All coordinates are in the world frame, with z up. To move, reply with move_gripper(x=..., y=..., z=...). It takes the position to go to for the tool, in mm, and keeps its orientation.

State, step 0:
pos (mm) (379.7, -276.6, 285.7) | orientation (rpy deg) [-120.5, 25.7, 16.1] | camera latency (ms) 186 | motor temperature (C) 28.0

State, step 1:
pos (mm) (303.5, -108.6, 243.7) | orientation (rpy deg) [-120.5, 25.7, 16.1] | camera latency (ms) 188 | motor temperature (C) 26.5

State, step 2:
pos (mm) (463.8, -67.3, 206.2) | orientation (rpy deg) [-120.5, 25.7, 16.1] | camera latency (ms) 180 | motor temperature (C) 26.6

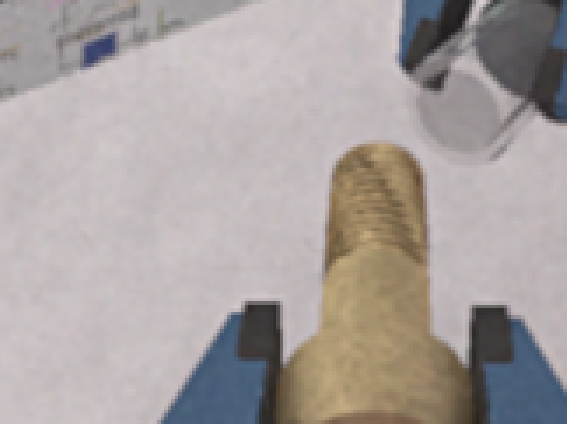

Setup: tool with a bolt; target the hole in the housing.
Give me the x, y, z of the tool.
(463.8, -67.3, 206.2)
